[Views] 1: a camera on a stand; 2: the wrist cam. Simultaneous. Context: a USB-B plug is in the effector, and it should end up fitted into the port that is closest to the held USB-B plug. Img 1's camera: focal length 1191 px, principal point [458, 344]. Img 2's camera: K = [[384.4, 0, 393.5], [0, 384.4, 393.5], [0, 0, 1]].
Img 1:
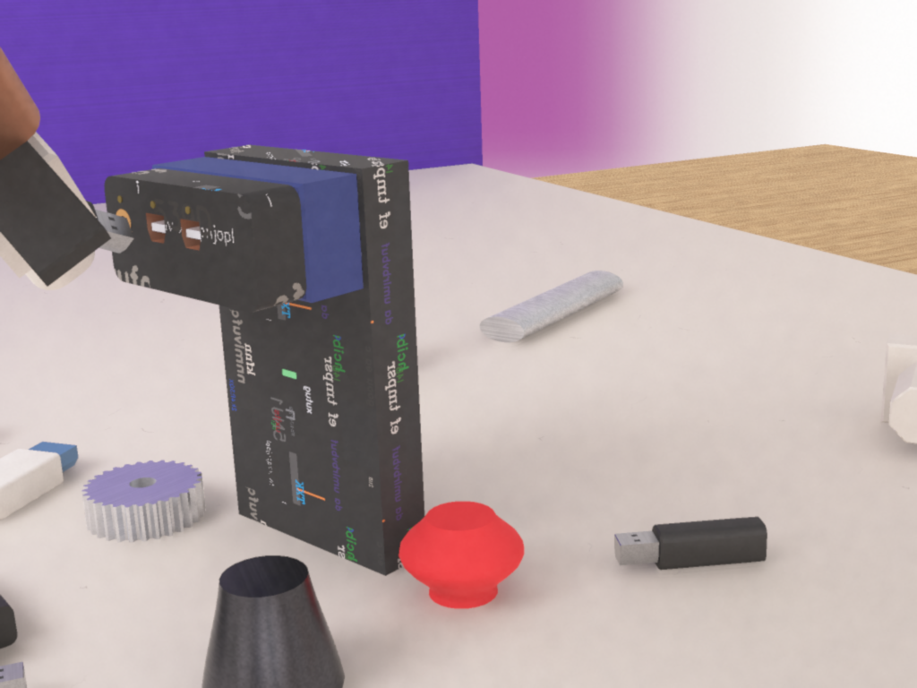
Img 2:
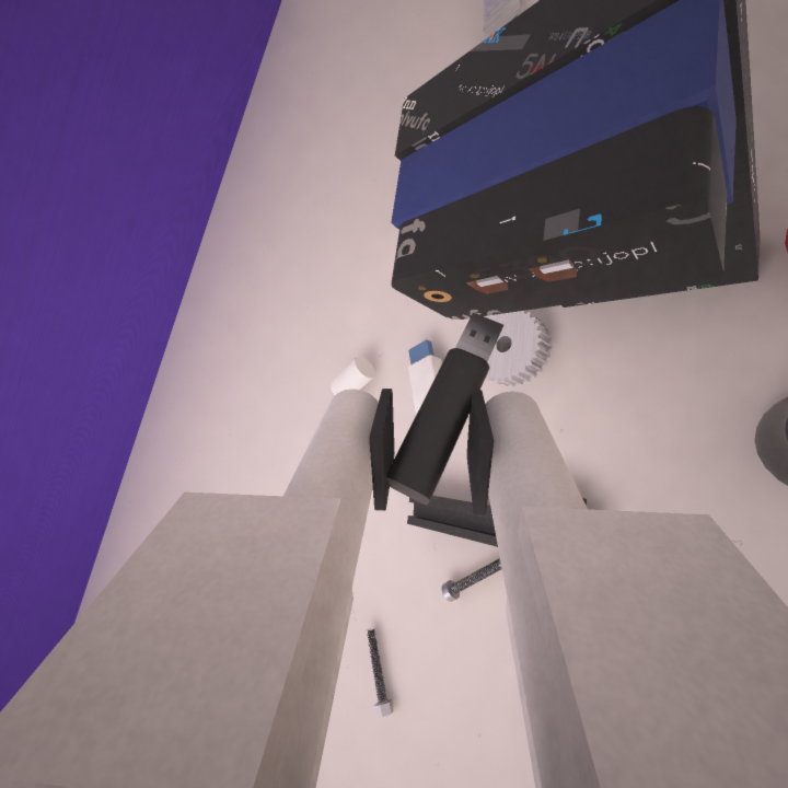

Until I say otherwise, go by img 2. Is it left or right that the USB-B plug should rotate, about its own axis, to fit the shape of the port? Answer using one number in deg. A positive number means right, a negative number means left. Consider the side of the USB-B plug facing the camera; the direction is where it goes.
-39
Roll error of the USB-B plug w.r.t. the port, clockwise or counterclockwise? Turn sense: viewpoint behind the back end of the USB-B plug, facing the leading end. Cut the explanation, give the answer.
Clockwise
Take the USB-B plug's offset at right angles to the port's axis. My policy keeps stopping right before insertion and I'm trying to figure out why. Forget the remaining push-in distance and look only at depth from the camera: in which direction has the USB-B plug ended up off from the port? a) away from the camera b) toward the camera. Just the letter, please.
a
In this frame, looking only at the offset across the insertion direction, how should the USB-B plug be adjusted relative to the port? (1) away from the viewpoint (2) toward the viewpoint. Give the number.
2
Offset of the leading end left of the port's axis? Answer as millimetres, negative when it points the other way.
-0.3
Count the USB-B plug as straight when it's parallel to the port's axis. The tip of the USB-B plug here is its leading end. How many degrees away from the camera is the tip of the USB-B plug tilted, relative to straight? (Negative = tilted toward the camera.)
18°
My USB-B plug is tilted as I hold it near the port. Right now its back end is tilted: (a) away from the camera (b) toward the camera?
b
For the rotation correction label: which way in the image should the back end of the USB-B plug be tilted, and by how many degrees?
Right, 15°
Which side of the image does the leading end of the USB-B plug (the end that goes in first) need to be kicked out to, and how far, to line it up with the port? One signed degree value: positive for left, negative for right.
15°
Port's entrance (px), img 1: [156, 228]
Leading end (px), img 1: [124, 237]
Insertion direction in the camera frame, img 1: [0.67, -0.24, 0.70]
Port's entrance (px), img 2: [489, 285]
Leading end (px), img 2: [485, 326]
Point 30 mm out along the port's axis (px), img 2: [474, 404]
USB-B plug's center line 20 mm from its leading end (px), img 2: [453, 392]
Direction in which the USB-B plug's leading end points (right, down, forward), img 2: [0.45, -0.83, 0.34]
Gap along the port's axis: 10.2 mm
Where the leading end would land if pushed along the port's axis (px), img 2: [490, 287]
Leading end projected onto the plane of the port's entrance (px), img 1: [156, 231]
